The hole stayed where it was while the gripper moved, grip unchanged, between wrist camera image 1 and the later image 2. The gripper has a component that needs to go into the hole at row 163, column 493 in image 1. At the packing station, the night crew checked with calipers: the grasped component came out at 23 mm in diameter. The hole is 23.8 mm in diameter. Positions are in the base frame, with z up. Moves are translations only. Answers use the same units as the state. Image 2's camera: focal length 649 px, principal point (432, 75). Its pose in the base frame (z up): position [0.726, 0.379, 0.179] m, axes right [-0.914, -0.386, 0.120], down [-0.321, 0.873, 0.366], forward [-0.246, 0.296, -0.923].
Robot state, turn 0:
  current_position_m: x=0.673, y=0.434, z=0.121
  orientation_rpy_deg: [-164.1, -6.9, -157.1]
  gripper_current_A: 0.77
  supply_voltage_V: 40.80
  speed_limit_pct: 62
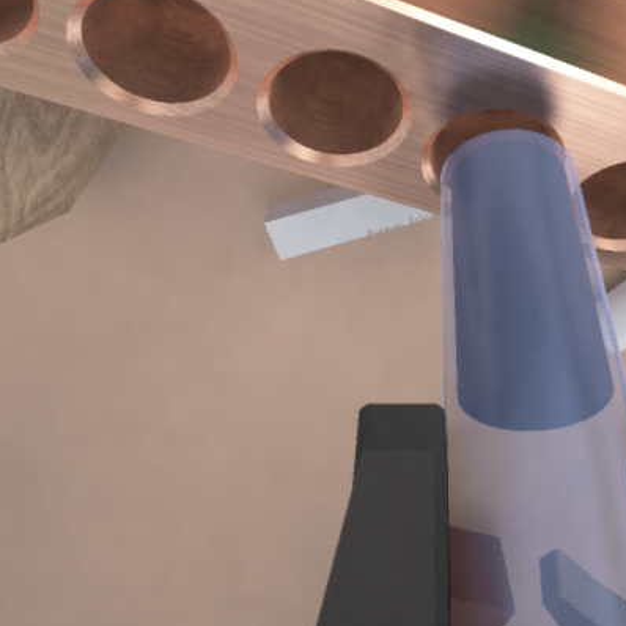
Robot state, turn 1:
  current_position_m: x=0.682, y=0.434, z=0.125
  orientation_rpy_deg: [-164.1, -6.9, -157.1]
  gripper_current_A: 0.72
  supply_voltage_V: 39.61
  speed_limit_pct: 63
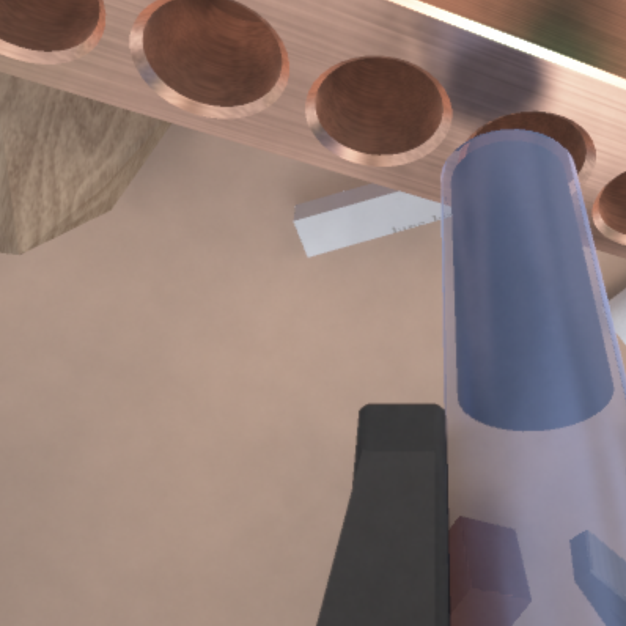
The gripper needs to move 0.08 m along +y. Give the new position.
x=0.682, y=0.514, z=0.125

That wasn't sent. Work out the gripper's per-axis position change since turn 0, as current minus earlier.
x=0.009, y=0.000, z=0.004
